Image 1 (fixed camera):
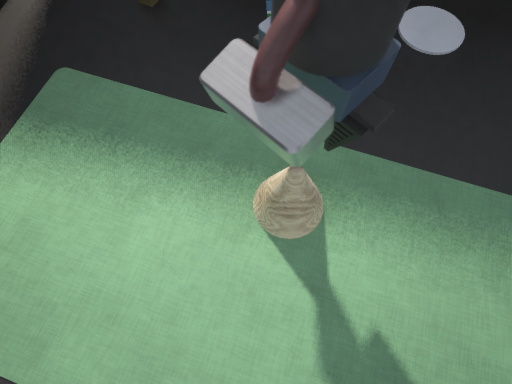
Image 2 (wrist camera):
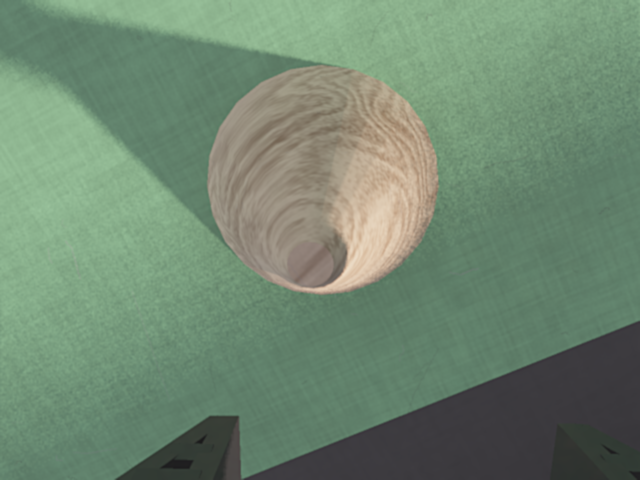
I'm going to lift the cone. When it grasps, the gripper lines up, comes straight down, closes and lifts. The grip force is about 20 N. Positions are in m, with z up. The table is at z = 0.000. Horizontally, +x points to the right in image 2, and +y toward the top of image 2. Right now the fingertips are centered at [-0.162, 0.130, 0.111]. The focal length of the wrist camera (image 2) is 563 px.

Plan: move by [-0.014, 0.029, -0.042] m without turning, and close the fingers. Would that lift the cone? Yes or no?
Yes
